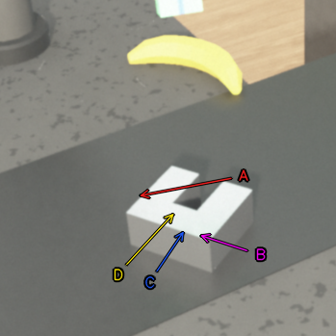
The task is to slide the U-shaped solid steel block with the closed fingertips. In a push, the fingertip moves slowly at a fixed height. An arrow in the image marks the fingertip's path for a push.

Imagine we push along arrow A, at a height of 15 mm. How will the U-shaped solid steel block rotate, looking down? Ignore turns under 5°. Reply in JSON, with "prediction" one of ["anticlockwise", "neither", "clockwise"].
{"prediction": "anticlockwise"}
